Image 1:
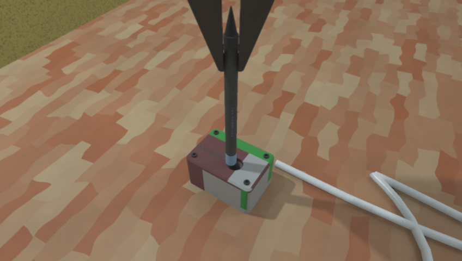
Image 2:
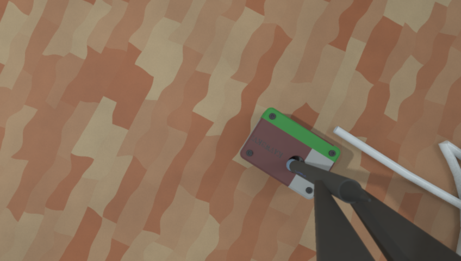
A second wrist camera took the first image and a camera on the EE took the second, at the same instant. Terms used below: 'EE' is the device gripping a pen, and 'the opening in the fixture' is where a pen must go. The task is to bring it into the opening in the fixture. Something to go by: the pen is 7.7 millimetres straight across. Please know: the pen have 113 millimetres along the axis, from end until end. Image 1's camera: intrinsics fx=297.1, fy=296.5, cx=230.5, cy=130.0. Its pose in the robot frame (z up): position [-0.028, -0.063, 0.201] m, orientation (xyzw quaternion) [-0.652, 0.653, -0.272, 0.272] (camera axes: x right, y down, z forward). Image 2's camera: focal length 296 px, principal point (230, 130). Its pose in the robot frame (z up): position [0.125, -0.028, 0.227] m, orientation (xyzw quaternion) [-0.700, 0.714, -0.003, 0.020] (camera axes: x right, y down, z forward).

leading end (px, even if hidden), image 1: (231, 162)
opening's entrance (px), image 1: (235, 163)
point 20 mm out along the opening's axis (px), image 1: (235, 145)
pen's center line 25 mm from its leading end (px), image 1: (231, 138)
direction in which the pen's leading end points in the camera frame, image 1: [0.00, 0.71, 0.70]
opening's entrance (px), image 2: (296, 164)
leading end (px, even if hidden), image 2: (292, 164)
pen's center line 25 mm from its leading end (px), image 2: (300, 168)
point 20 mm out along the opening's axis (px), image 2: (302, 167)
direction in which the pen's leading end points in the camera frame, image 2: [0.02, 0.03, 1.00]
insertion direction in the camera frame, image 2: [0.02, 0.03, 1.00]
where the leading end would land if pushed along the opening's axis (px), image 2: (291, 164)
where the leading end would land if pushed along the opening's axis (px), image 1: (231, 163)

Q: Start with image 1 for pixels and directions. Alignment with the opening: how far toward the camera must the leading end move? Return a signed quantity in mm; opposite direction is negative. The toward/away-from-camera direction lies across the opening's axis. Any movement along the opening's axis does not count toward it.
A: -0.1

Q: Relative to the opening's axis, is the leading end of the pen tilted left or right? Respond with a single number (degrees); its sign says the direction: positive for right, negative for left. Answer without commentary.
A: 0

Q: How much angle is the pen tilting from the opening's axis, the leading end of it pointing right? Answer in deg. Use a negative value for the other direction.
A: 0

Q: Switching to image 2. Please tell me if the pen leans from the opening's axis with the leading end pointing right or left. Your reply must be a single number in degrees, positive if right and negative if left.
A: 0
